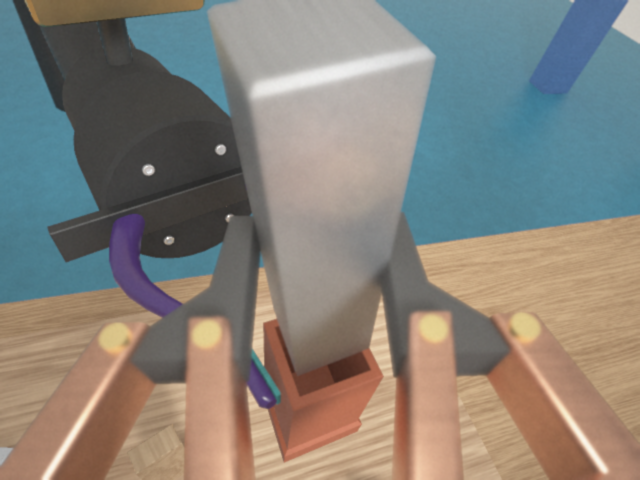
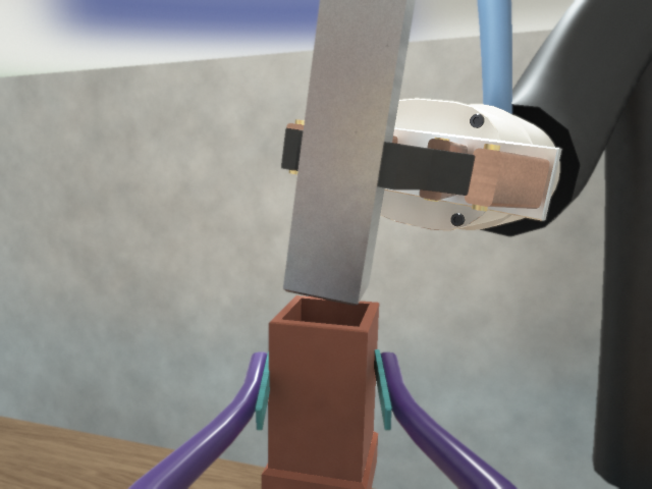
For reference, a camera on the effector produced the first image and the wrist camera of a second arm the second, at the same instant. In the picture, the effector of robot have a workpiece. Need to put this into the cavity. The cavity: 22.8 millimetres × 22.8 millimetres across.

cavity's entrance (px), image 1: (321, 348)
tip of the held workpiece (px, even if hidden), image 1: (319, 329)
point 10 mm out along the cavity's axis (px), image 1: (325, 333)
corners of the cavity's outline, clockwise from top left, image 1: (274, 327), (340, 306), (371, 370), (299, 397)
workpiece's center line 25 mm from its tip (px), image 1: (318, 285)
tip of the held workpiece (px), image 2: (327, 289)
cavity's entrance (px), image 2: (327, 311)
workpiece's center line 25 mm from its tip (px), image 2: (339, 207)
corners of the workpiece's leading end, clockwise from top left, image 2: (286, 291), (304, 275), (365, 287), (354, 305)
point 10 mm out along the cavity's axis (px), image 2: (328, 279)
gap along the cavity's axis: 8 mm
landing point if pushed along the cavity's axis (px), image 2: (327, 313)
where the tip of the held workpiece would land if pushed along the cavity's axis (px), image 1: (317, 340)
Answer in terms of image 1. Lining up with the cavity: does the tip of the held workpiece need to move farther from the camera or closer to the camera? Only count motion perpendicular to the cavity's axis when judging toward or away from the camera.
closer
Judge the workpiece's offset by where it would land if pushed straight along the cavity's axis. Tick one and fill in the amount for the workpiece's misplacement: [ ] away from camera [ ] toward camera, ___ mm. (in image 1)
Away from camera, 2 mm
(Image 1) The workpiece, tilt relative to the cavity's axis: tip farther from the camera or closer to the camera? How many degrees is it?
4° farther
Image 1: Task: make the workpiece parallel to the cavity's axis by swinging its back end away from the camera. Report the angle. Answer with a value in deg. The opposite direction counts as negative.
4
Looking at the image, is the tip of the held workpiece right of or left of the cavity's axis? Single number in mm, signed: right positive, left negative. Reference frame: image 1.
-2
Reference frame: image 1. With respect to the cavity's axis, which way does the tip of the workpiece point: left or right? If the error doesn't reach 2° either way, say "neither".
right
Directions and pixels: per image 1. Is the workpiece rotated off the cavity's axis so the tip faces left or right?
right
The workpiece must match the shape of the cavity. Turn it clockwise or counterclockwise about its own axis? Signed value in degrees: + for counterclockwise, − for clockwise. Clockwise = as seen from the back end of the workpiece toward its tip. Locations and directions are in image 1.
1
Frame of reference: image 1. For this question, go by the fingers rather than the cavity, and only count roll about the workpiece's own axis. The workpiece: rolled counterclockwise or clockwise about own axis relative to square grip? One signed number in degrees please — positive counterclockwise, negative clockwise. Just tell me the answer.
20
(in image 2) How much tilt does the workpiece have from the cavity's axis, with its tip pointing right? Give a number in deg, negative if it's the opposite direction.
-7
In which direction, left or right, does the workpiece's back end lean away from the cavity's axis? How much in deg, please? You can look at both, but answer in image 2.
7° right
